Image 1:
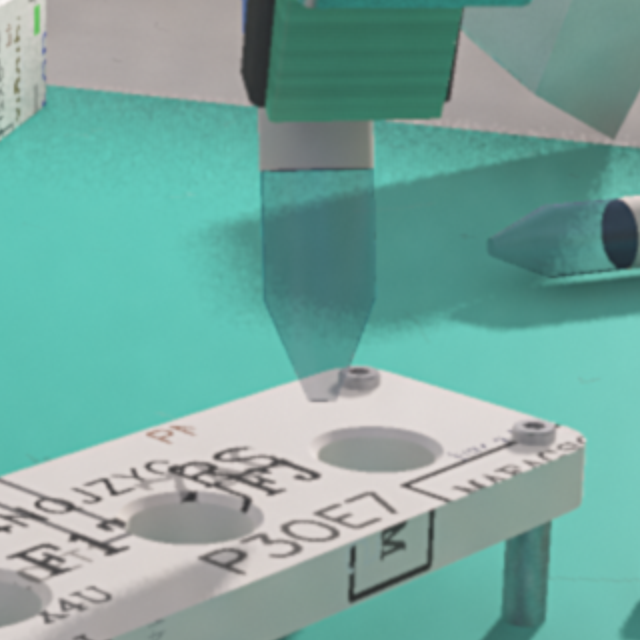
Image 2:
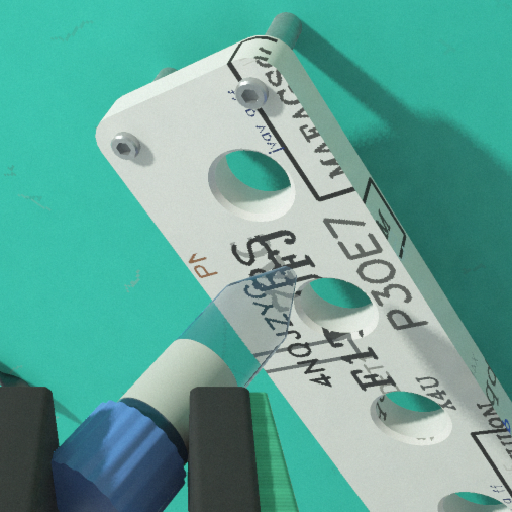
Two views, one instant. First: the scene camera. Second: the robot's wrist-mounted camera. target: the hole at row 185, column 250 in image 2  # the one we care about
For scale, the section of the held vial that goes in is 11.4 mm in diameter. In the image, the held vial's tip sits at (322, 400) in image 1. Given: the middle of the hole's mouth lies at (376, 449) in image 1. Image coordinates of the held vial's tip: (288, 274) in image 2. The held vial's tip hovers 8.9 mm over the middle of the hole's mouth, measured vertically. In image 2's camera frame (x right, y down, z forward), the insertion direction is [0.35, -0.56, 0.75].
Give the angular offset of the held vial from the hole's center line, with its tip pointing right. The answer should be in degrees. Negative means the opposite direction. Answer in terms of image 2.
15.7

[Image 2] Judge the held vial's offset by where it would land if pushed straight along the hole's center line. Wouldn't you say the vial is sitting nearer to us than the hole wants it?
No
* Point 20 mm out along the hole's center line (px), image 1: (383, 267)
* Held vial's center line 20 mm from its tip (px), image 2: (216, 357)
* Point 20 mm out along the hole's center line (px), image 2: (212, 270)
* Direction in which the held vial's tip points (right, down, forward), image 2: [0.59, -0.48, 0.65]
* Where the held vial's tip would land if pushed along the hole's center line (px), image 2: (301, 236)
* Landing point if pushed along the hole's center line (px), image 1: (319, 483)

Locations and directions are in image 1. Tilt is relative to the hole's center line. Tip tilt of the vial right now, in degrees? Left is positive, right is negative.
-3.5°
